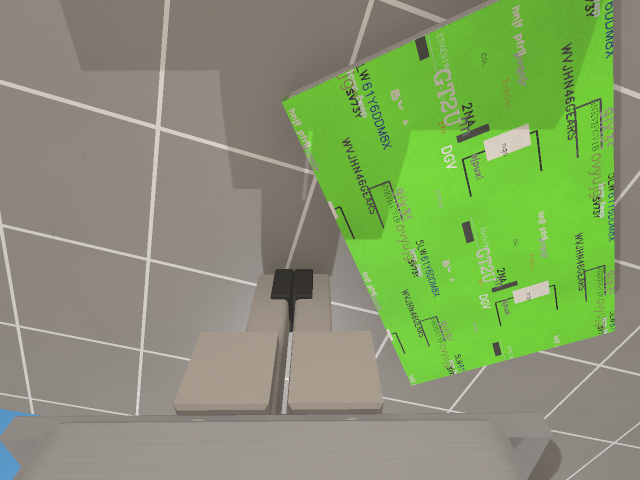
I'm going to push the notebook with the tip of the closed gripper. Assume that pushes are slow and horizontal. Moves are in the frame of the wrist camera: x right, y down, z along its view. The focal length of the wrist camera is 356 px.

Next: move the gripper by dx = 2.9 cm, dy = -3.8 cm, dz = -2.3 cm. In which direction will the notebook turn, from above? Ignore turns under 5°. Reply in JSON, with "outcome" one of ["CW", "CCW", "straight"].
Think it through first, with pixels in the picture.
The push goes from [294, 286] to [374, 183].
In the picture, it goes mostly up.
The center of mass is at [473, 229].
The push's line passes left of the center of mass.
Pushing up, left of the center of mass, turns it clockwise.
Answer: {"outcome": "CW"}

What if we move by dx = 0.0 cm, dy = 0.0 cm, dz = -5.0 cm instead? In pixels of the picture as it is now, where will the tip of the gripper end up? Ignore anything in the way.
[281, 311]
